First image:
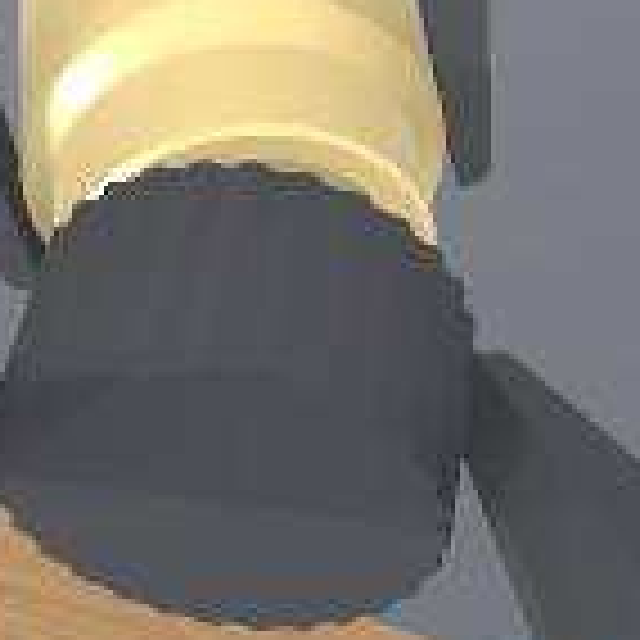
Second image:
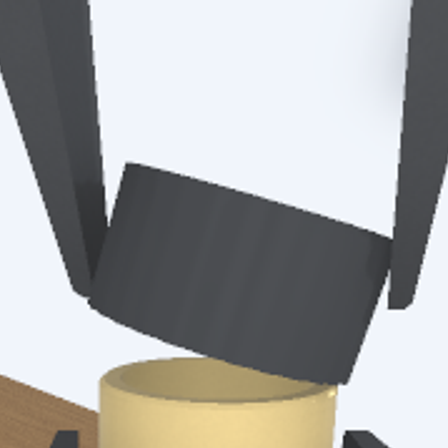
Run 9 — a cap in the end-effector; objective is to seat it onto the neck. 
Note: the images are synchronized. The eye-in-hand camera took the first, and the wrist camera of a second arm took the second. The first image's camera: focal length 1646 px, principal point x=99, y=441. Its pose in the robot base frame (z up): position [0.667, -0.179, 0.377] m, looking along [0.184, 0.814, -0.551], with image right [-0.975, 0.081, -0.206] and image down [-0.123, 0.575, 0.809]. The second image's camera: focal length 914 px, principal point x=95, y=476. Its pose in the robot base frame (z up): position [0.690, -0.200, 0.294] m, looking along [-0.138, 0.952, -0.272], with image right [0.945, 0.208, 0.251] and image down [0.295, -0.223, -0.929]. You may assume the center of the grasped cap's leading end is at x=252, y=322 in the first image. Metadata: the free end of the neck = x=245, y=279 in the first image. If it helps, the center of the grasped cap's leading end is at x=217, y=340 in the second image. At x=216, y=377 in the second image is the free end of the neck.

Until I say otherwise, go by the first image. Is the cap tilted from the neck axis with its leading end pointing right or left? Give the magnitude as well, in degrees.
16 degrees right
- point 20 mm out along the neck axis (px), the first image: x=265, y=440
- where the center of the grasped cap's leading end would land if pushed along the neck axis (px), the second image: x=215, y=377
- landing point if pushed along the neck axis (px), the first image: x=247, y=278
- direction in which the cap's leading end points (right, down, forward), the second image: [-0.27, 0.92, 0.29]
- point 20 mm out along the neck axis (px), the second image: x=221, y=243
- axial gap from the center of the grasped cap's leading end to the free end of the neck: 5.8 mm
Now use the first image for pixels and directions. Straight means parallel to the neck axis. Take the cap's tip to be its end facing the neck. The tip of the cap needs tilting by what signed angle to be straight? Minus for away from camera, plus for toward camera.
-2°
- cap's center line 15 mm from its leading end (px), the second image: x=248, y=242
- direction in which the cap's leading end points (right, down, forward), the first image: [0.23, -0.79, 0.56]
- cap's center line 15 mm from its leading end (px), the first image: x=222, y=451
